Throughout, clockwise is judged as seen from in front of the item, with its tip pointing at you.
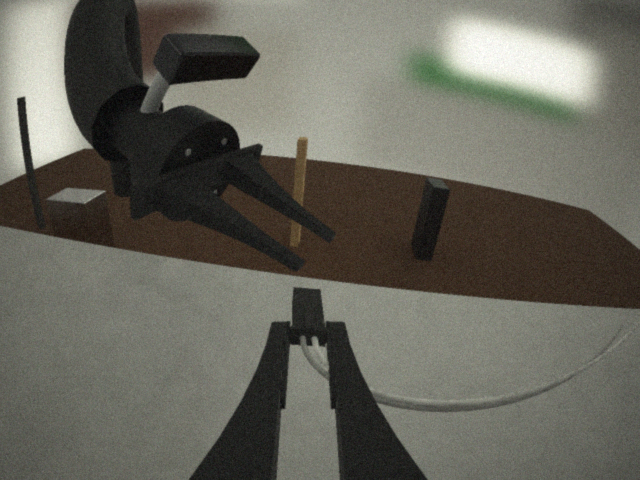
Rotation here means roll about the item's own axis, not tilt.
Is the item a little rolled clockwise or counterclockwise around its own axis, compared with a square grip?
counterclockwise
